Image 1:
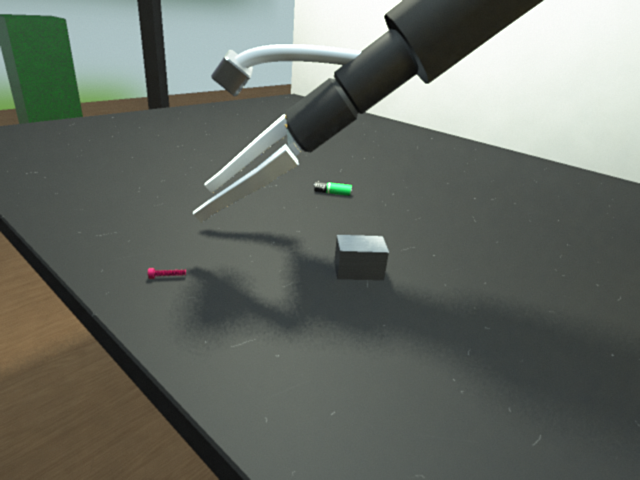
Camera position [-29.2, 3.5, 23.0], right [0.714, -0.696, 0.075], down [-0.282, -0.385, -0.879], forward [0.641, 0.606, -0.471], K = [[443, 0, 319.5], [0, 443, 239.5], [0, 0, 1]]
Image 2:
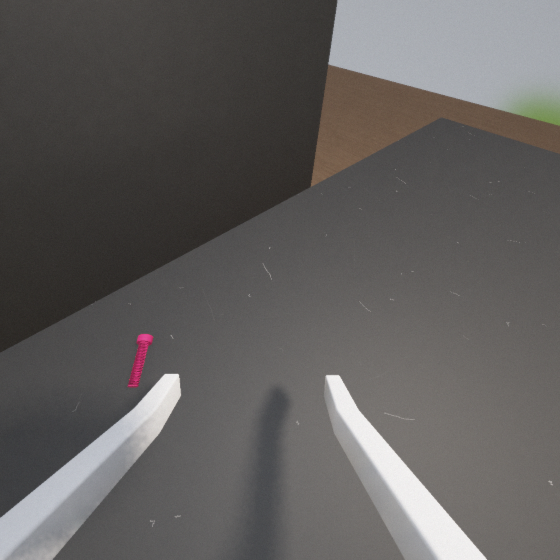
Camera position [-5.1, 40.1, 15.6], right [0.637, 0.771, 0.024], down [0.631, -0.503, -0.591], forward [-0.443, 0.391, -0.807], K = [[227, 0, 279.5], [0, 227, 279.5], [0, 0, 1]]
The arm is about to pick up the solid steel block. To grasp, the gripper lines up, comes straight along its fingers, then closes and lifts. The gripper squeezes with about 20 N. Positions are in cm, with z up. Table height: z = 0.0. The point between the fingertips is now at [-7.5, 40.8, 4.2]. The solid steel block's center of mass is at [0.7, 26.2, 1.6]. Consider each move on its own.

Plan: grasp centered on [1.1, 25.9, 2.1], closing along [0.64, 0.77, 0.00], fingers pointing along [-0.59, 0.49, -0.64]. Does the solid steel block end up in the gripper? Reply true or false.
true

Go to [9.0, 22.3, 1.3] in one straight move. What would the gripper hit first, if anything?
The solid steel block

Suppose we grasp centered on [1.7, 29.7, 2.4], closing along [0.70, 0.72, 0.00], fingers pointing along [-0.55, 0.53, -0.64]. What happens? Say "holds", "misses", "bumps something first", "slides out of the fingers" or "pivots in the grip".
bumps something first

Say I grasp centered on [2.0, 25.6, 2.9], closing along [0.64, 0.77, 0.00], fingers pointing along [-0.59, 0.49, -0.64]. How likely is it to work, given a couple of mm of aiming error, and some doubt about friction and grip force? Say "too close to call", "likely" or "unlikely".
likely

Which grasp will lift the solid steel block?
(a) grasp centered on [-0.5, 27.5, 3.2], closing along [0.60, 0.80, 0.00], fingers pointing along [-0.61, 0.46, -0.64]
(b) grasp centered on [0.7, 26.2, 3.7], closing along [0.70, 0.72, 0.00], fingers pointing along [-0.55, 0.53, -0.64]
(a)

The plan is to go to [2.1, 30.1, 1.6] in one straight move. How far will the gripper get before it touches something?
About 11.6 cm

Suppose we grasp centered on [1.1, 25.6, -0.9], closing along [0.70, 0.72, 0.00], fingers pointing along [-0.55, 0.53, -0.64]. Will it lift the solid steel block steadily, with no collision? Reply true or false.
false

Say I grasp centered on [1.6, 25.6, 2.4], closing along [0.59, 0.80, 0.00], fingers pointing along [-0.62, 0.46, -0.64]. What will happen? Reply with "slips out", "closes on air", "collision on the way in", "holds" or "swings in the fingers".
holds

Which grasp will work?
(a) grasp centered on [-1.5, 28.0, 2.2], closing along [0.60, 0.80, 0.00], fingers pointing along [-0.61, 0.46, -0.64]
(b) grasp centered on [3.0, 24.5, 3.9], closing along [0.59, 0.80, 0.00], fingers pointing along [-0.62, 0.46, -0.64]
(a)

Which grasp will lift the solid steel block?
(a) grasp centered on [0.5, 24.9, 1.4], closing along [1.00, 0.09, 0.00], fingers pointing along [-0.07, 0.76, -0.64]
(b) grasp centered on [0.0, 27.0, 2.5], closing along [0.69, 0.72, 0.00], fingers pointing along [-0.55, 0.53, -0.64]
(b)
